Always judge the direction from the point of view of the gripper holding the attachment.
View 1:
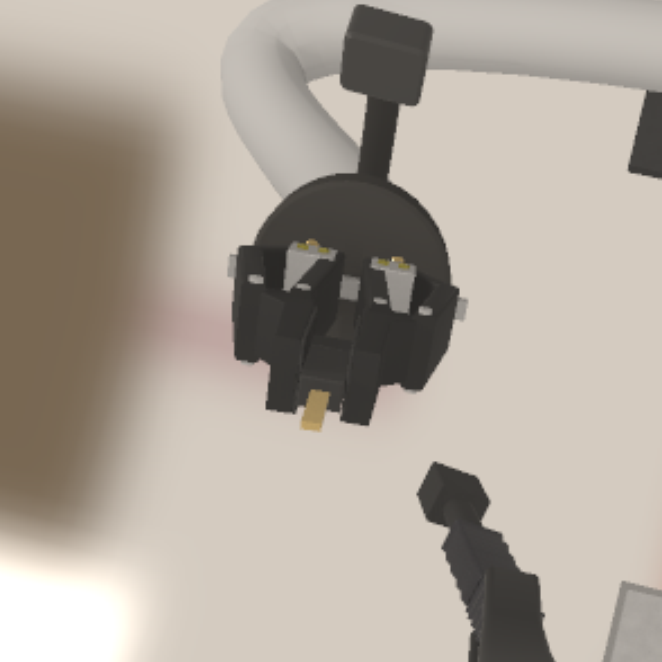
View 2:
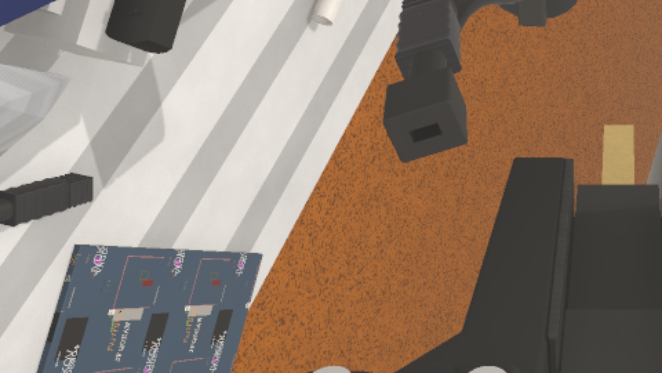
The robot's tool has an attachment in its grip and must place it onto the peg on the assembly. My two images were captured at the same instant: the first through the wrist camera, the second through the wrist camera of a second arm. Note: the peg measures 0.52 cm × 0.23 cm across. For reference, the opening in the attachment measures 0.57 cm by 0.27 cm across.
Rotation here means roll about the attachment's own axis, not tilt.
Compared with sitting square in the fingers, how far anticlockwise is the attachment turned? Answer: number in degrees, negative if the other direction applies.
-15.0
